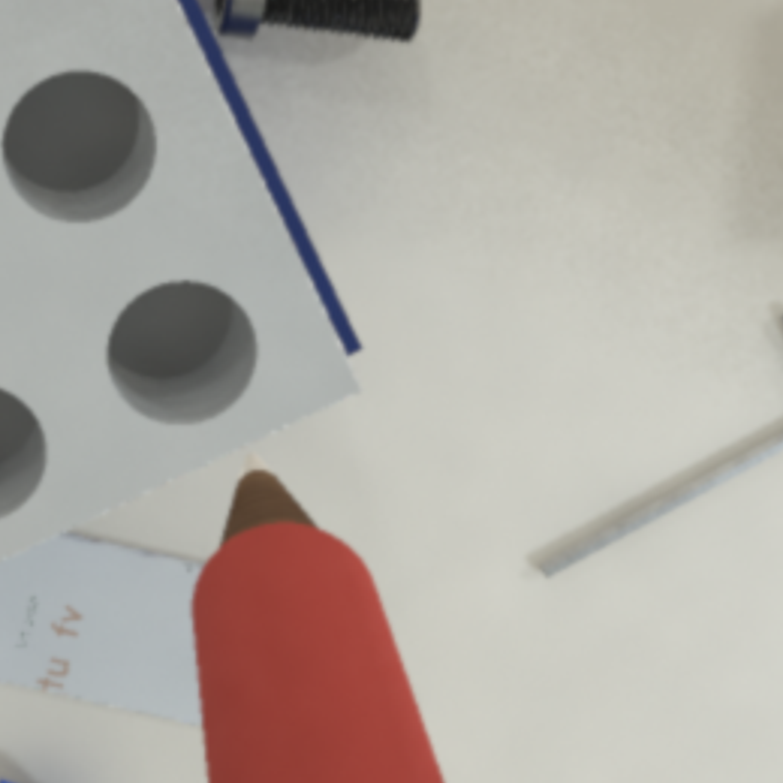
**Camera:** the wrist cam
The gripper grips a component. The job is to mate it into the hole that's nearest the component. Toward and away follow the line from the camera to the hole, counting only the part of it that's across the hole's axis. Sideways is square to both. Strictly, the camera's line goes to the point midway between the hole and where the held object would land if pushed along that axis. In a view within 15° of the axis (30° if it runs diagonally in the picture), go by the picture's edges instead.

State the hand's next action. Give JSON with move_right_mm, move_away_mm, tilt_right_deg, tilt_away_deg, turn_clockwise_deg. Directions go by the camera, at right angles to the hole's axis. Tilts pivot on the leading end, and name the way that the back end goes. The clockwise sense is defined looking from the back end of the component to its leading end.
{"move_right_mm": -2.2, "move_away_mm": -1.1, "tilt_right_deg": 5, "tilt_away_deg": 3, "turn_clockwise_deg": 0}
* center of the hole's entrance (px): [182, 353]
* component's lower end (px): [252, 460]
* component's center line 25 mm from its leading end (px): [270, 544]
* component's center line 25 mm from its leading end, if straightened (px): [294, 545]
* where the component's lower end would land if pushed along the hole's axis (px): [199, 353]
